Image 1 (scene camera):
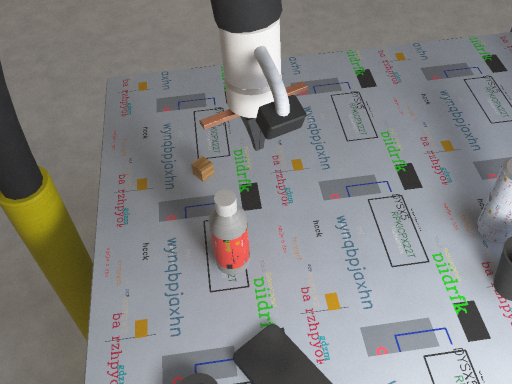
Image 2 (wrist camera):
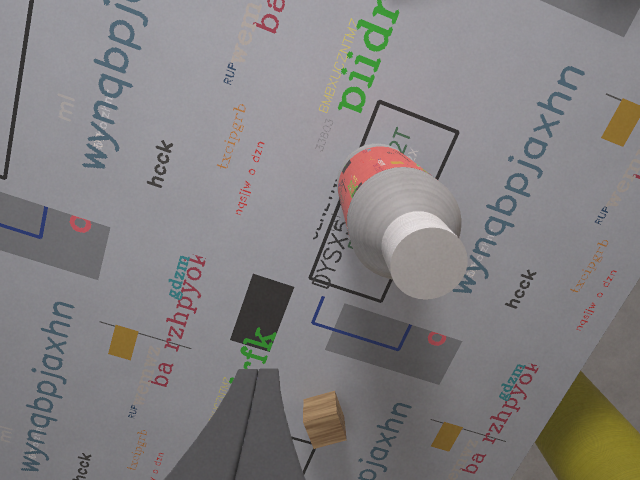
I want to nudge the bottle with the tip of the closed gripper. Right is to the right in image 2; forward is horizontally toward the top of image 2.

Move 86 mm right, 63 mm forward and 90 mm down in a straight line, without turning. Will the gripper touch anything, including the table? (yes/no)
no
